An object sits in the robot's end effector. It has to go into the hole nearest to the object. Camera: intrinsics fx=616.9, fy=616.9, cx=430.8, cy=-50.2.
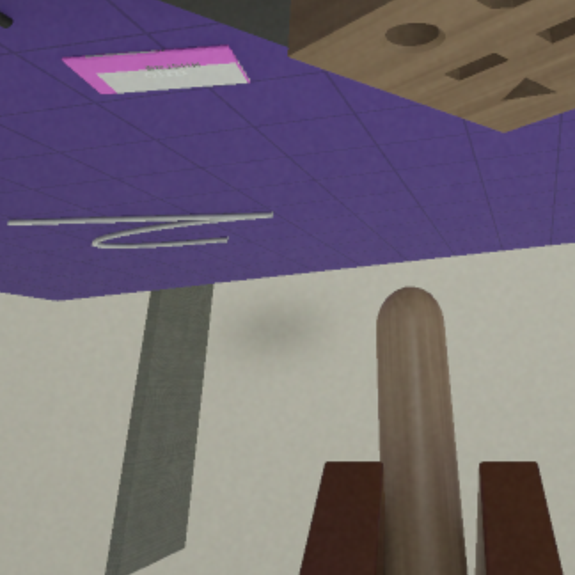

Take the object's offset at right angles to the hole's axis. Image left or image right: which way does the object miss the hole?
Image left
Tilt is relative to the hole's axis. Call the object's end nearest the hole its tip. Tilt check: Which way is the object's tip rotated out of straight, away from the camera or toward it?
The tip is rotated 6° away from the camera.
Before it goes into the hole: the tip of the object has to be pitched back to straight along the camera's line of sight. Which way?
Toward the lens
